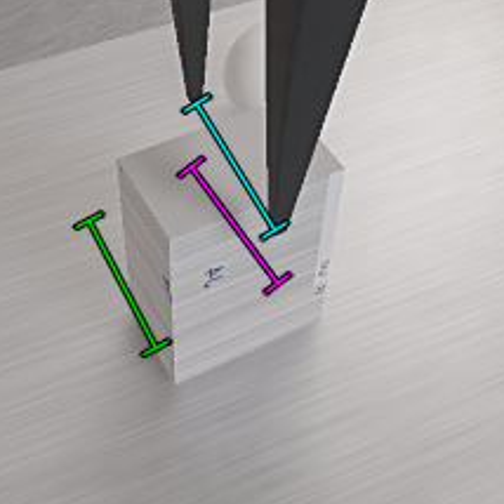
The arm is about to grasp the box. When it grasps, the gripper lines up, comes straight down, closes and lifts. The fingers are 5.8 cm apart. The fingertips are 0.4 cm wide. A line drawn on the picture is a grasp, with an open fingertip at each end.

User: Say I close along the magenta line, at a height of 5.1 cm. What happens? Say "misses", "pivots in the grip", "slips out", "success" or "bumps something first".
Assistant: success
